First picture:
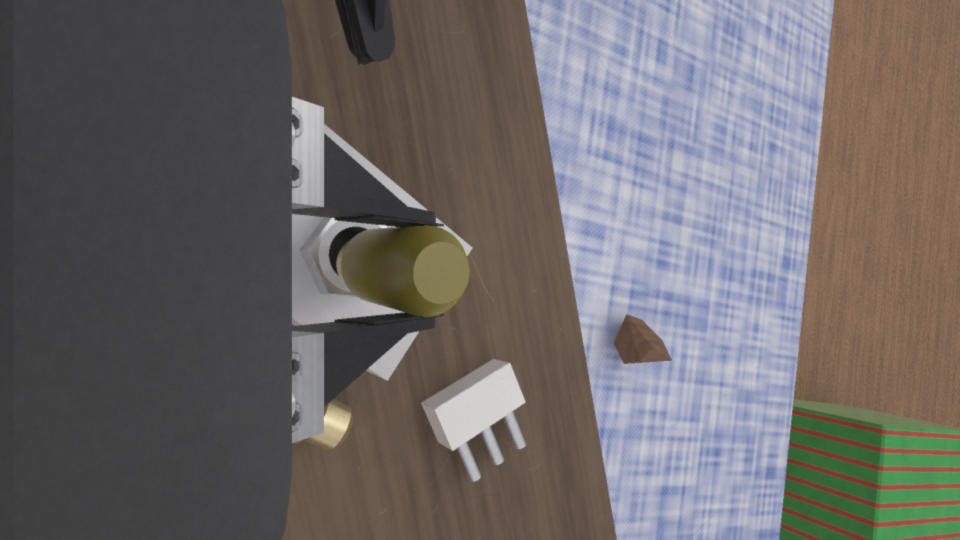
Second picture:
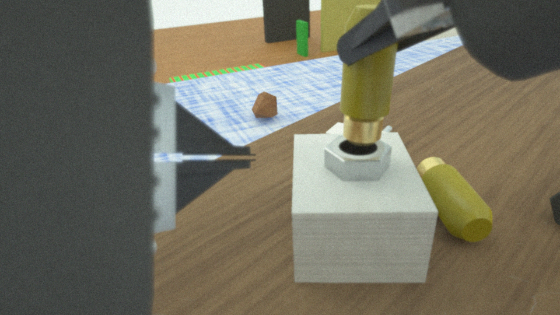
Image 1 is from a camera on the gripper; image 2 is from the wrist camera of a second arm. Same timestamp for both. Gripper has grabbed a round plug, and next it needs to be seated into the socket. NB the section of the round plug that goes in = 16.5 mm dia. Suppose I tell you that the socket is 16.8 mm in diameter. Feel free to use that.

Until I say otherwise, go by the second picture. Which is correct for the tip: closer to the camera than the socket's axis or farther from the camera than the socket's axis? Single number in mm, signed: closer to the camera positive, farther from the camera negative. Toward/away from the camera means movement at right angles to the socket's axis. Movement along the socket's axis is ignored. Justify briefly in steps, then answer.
The second picture: tip at [361, 140], socket at [358, 146]
The first picture: tip at [361, 263], socket at [356, 254]
Let g be the gap along the axis, d the offset away from the second picture's camera, and s the offset to the right in the second picture
s ≈ 1.3 mm
In the second picture it looks 2.9 mm out along the axis: 0.89 g + 0.46 d = 2.9
In the first picture it looks 2.9 mm across the axis (down is positive): 0.76 d + 0.65 s = 2.9
Solving: g = 1.9 mm, d = 2.7 mm
=> -2.7

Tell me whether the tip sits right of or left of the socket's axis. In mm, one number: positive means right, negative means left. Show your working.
Tip at [361, 140], socket at [358, 146]
Gap along the axis ≈ 1.9 mm
Pushed straight in, it lands at [361, 144]
Its miss has a component of 3.1 px right
Scale that way ≈ 2.33 px/mm
Offset = 3.1 / 2.33 = 1.3 mm
=> 1.3

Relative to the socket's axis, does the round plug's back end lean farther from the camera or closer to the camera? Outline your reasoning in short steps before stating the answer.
Tip at [361, 140]
50 mm back along its center line: [372, 20]
If it were straight, that would be at [368, 21]
The difference has a component of 0.8 px farther from the camera
At about 0.48 px/mm, that's 0.8 / 0.48 = 1.7 mm
Its back end leans asin(1.7 / 50) = 2° that way, so its tip points closer to the camera
=> farther
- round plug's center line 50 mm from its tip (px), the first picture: [432, 271]
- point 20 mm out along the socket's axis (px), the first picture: [379, 252]
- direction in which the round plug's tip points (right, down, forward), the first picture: [-0.49, -0.04, 0.87]
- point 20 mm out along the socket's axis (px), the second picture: [360, 103]
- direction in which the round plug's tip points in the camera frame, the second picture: [0.01, 0.89, 0.46]
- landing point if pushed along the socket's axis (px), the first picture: [359, 263]
